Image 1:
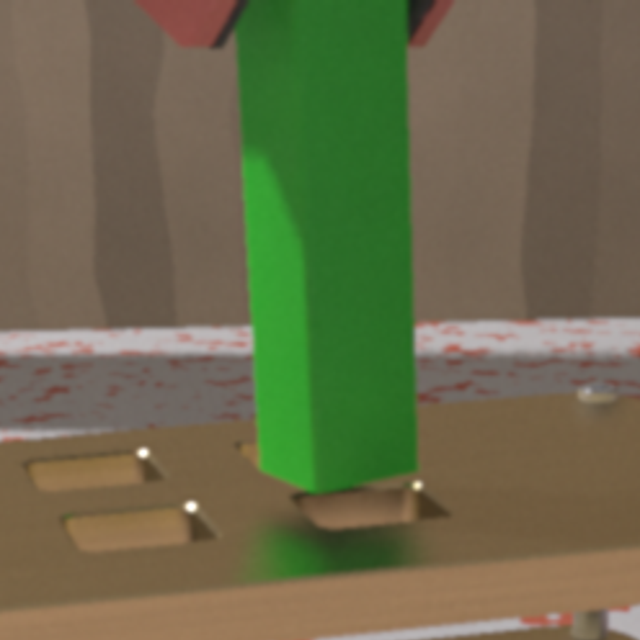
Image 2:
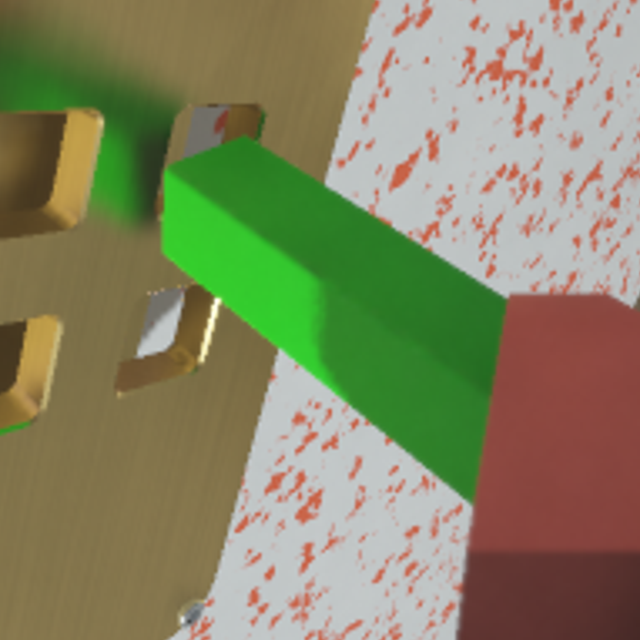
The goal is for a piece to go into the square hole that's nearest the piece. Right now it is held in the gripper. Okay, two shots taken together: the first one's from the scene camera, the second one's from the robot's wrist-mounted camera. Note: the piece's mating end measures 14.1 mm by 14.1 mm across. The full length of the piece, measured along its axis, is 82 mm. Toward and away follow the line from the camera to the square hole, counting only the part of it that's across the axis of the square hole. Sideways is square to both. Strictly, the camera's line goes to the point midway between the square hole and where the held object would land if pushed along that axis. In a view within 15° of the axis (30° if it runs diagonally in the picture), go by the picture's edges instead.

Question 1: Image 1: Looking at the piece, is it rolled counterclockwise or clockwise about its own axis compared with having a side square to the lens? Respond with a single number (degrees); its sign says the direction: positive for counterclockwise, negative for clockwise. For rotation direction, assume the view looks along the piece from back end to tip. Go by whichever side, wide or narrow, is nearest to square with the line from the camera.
30.2

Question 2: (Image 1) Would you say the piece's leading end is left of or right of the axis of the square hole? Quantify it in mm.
3.8 mm left

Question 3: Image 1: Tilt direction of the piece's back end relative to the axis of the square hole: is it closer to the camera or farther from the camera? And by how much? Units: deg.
1.2° closer

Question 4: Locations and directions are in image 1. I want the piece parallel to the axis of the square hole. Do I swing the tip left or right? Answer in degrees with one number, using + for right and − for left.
-1.8

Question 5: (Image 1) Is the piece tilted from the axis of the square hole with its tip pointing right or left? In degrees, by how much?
1.8° right

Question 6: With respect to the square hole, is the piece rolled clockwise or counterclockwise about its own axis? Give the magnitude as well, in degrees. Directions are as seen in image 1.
14.8° counterclockwise

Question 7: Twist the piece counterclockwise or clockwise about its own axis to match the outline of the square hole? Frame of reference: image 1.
Clockwise

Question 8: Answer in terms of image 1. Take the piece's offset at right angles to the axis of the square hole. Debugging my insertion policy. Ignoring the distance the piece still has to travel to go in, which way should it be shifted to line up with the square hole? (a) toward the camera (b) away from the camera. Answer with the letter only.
a

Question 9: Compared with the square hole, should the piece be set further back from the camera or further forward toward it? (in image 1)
Further forward

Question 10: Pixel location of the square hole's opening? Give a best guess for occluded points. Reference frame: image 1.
(371, 504)

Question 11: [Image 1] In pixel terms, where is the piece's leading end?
(338, 469)

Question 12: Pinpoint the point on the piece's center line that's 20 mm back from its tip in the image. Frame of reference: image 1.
(331, 295)

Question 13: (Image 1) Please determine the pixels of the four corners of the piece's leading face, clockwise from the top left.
(256, 468), (359, 447), (423, 471), (316, 494)

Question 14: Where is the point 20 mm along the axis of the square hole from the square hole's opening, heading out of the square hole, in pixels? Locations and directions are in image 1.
(371, 329)

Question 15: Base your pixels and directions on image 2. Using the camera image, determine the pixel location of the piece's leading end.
(206, 195)

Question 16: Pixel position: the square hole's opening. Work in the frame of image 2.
(211, 161)

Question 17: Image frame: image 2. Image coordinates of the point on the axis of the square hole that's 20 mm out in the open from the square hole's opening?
(316, 226)

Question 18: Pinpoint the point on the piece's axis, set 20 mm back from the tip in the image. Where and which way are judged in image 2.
(313, 271)

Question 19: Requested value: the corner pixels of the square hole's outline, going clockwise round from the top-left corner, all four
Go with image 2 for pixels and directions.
(179, 109), (266, 105), (240, 207), (154, 220)

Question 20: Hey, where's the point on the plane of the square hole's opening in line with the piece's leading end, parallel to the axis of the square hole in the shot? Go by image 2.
(189, 183)

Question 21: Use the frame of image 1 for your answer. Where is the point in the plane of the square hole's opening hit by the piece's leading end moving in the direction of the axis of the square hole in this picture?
(338, 500)

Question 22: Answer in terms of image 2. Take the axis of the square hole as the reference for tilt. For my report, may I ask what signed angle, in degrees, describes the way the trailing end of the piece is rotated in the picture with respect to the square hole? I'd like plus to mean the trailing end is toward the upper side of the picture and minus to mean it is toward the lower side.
-1.6°
